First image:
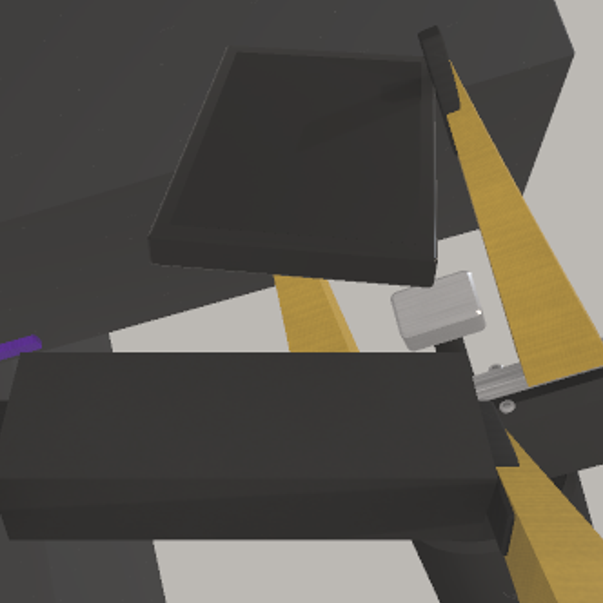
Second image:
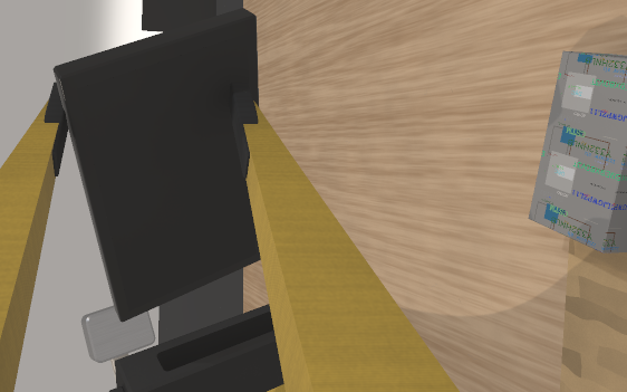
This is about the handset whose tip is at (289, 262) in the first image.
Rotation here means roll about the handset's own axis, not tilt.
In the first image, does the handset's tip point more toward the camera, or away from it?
toward
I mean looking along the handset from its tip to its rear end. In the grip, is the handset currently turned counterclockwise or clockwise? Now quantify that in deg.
clockwise, 23.6°
